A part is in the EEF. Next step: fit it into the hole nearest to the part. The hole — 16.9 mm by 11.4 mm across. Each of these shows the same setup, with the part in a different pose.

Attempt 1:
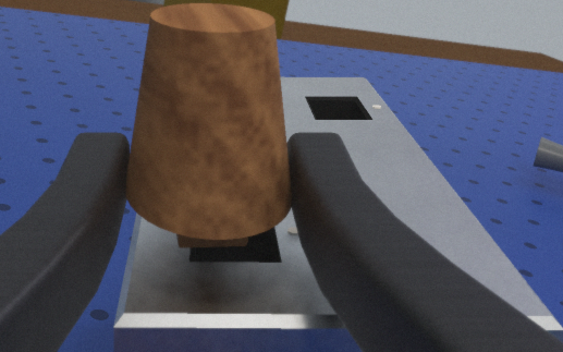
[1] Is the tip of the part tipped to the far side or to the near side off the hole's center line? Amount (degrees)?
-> 1° to the near side

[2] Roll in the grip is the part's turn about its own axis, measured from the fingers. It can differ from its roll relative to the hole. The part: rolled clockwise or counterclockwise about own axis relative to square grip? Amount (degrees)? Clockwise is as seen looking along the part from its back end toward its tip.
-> 7° counterclockwise

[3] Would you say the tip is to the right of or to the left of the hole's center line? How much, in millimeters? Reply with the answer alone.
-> 4 mm left

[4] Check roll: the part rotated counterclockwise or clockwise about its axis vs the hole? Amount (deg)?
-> 7° counterclockwise

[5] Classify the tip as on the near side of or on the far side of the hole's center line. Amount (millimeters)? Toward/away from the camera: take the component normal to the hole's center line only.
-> 3 mm to the near side

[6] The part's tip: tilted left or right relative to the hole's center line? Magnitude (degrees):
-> 1° left

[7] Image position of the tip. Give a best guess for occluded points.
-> (206, 224)

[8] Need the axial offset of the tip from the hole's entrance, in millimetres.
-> 3

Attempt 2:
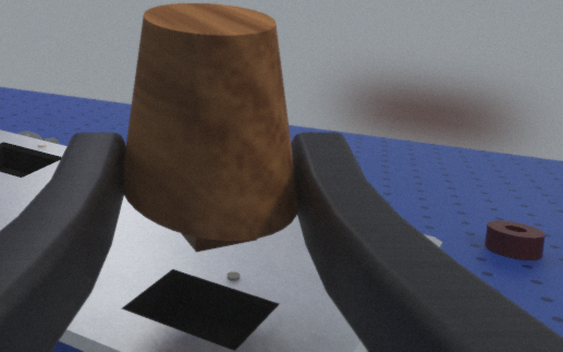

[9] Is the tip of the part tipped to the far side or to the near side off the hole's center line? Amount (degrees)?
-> 0°

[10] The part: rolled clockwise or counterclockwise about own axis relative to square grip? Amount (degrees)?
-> 23° counterclockwise

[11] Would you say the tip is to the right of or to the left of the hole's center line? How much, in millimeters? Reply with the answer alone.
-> 1 mm right

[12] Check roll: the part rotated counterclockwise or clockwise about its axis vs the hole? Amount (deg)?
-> 36° clockwise

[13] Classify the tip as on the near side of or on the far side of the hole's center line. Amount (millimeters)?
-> 6 mm to the far side

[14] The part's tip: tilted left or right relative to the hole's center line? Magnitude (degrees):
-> 0°

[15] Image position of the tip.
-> (206, 224)

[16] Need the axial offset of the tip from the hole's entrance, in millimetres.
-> 9

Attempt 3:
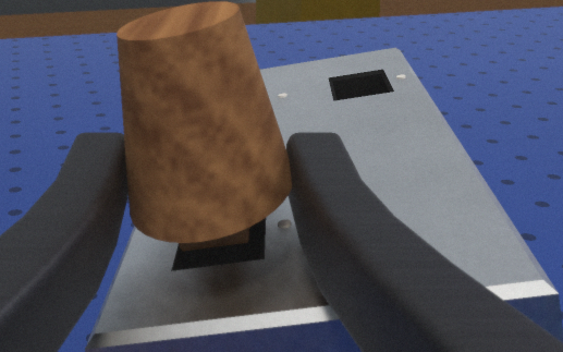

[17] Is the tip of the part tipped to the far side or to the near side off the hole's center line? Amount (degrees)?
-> 0°

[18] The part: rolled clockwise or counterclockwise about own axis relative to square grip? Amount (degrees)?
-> 6° clockwise

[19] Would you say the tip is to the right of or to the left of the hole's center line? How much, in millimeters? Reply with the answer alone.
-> 0 mm

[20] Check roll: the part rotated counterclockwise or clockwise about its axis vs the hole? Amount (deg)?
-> 0°

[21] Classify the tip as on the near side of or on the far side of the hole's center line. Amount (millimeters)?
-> 0 mm

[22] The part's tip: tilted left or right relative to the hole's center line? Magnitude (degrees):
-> 0°

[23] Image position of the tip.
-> (219, 223)

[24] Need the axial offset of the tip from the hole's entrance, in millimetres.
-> 2

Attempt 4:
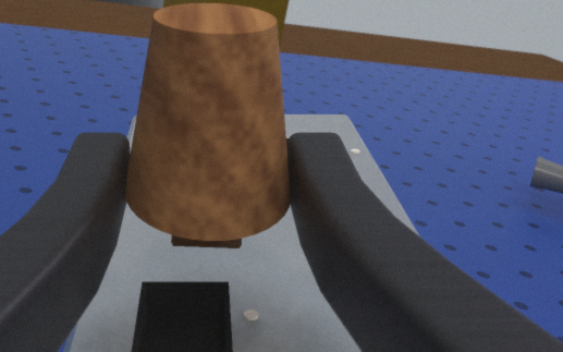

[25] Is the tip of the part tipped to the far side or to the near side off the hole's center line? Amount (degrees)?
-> 0°

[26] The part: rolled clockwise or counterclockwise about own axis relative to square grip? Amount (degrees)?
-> 0°

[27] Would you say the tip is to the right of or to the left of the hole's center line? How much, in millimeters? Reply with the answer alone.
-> 3 mm right

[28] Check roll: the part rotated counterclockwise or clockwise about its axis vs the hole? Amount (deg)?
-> 0°

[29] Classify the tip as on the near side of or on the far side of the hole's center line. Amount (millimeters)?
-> 9 mm to the far side

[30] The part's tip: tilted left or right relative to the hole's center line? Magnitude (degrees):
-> 2° left

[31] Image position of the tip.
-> (206, 224)

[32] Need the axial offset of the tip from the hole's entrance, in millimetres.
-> 9

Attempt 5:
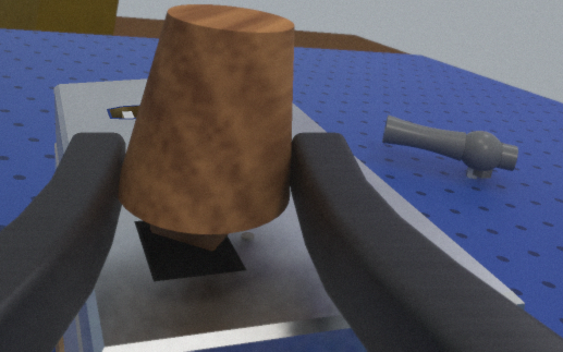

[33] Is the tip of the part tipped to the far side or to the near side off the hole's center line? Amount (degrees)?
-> 2° to the near side

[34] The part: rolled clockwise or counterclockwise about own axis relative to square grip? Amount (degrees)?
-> 20° clockwise

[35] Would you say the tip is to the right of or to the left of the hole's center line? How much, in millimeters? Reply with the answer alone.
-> 2 mm right

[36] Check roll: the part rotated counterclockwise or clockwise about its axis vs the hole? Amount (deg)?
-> 34° clockwise

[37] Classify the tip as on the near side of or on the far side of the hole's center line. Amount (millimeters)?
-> 1 mm to the far side

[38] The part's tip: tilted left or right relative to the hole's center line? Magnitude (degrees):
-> 8° left

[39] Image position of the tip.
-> (200, 223)

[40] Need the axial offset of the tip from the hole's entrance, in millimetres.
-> 3

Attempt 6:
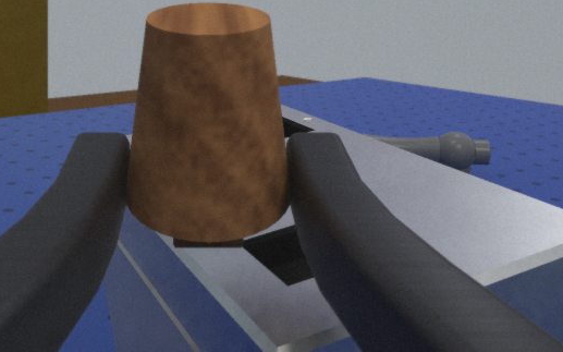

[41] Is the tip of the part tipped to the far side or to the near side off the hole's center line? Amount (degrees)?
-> 4° to the far side

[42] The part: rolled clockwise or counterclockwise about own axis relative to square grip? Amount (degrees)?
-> 0°

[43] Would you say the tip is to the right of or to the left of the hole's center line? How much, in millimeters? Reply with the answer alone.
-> 13 mm left

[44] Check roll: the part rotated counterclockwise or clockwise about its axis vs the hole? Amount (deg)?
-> 21° clockwise

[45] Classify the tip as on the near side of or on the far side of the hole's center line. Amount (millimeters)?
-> 4 mm to the near side

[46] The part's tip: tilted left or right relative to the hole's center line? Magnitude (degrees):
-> 9° left

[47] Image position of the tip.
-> (208, 224)

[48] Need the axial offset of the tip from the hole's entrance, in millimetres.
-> 8

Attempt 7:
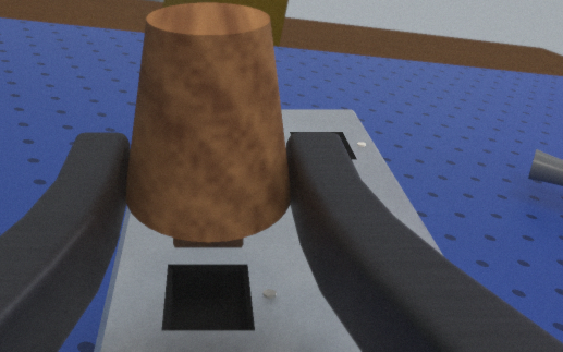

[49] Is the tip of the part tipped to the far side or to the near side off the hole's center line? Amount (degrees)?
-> 0°

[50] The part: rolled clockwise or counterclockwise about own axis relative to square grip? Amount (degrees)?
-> 0°

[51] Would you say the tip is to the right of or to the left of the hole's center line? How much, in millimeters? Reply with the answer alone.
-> 0 mm

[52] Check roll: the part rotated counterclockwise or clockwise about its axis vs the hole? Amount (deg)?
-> 0°

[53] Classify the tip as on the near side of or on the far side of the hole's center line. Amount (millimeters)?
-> 0 mm

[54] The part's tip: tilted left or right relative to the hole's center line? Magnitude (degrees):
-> 0°

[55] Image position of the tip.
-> (208, 224)

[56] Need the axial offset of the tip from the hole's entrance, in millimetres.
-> 11

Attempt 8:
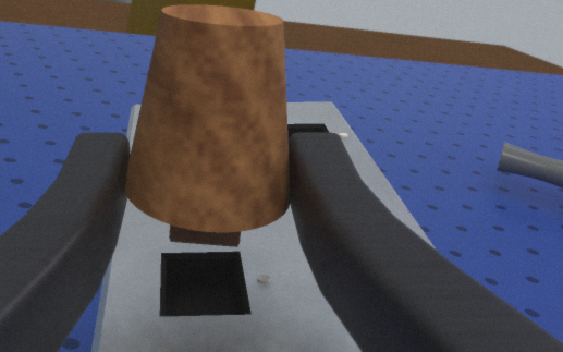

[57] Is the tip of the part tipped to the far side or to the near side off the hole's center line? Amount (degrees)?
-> 4° to the near side

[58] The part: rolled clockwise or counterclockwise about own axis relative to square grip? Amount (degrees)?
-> 0°

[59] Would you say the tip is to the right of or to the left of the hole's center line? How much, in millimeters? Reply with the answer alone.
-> 0 mm

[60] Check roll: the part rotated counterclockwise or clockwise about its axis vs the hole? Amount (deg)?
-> 3° clockwise

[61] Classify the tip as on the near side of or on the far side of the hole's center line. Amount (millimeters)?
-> 3 mm to the near side

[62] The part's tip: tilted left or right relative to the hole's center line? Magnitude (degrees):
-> 5° left

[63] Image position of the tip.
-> (203, 224)

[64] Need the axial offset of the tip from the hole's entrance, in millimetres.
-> 11
